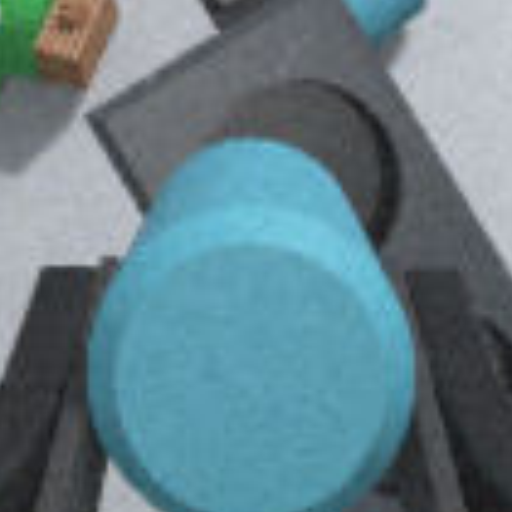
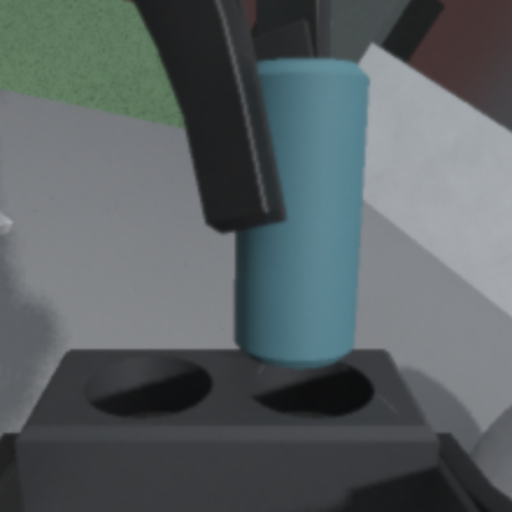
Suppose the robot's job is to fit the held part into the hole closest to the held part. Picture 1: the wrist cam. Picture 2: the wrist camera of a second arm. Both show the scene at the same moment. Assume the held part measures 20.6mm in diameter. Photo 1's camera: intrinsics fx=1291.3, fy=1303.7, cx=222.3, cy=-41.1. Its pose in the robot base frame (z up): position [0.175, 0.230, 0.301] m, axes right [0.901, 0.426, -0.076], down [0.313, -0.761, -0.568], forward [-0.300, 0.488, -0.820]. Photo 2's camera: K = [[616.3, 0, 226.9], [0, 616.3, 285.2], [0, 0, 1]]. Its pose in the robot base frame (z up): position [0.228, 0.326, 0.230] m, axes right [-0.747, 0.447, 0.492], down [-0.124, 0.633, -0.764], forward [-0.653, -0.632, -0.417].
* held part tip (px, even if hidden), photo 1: (250, 244)
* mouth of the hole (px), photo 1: (299, 184)
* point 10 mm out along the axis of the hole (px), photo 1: (313, 193)
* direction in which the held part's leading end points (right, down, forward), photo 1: [0.02, 0.04, 1.00]
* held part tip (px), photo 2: (293, 351)
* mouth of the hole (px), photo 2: (309, 384)
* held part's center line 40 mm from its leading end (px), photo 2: (301, 110)
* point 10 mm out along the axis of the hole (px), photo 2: (311, 327)
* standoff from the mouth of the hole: 3 mm
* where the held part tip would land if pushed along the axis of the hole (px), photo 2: (292, 364)
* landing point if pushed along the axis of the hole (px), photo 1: (248, 240)
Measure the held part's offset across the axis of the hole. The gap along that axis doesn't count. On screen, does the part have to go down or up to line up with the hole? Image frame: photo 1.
Up
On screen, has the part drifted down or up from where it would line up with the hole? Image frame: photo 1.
Down
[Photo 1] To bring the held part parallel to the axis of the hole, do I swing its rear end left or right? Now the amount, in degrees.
right, 5 degrees
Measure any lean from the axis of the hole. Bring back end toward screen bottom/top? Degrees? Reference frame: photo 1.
Toward screen top, 3°
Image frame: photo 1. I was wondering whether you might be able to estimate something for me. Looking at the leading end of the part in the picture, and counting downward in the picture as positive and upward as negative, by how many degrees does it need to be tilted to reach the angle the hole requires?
+3°
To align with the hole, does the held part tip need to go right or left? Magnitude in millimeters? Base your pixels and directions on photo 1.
right, 5 mm
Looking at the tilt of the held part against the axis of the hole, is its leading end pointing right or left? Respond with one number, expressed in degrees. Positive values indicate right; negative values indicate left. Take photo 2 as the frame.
0
